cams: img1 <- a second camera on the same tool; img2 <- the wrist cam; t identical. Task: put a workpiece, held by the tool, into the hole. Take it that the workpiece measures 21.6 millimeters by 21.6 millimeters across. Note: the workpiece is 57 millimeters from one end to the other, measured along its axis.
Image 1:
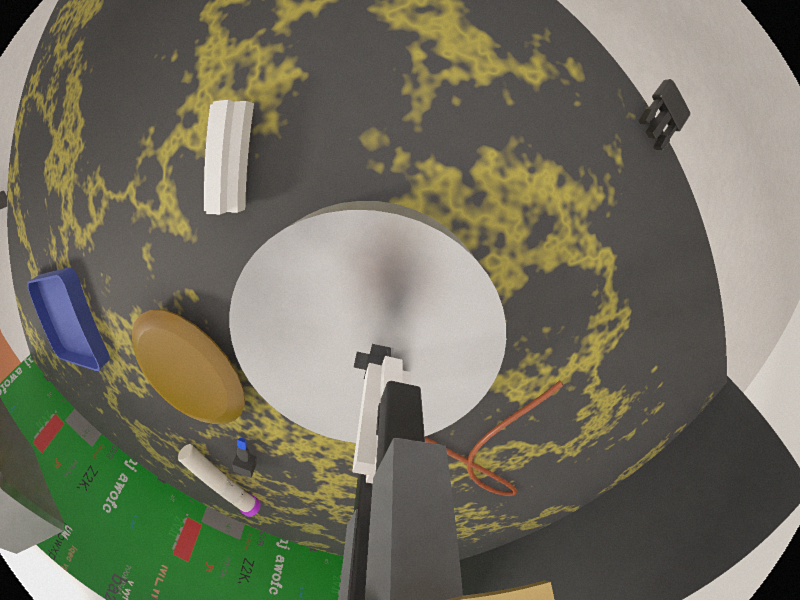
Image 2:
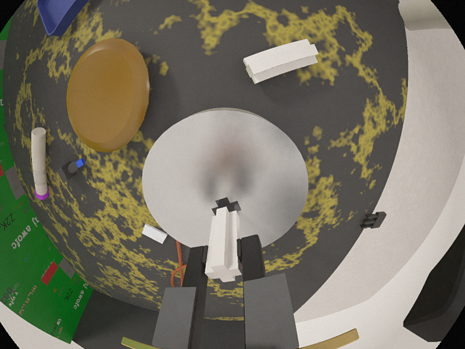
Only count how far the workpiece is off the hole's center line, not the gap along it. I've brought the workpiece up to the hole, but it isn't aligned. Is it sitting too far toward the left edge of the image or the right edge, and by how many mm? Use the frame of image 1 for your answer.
The right edge, 5 mm
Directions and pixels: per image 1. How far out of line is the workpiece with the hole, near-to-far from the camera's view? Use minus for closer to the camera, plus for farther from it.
+4 mm
